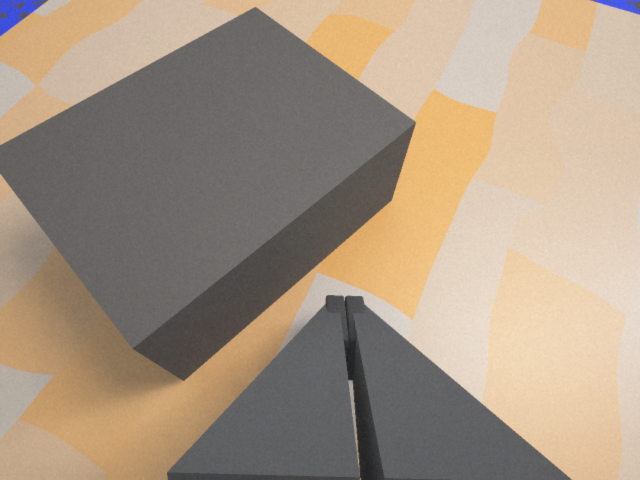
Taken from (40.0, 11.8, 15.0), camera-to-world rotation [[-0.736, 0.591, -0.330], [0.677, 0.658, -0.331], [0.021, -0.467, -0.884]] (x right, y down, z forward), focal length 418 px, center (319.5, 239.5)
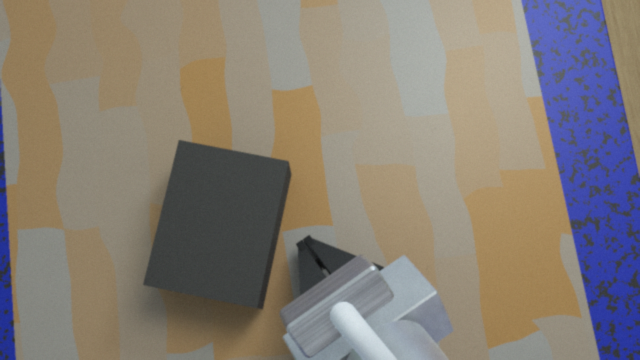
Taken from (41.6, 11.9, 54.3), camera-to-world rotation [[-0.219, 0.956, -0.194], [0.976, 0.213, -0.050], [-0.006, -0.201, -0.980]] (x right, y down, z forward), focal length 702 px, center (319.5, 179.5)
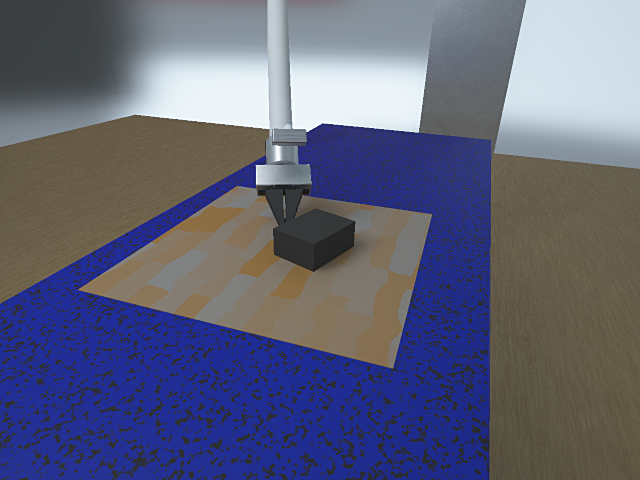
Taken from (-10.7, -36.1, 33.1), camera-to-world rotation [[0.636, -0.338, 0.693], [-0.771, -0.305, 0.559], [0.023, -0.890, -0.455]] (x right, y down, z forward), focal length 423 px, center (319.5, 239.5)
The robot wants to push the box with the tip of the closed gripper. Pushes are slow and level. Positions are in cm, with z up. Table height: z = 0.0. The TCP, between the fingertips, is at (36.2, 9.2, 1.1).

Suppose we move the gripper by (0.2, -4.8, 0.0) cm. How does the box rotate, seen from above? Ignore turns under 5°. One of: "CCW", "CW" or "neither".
neither
